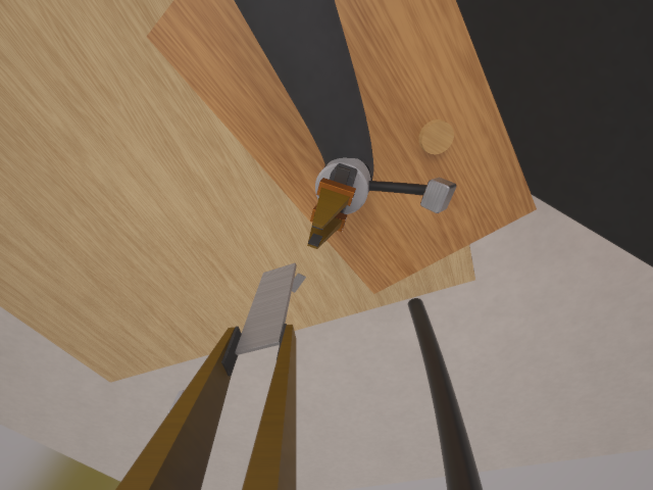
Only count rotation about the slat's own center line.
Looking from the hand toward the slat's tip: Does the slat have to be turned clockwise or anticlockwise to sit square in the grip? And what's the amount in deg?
16° clockwise
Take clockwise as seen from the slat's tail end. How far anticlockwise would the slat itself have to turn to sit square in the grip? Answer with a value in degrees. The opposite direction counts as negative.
-16
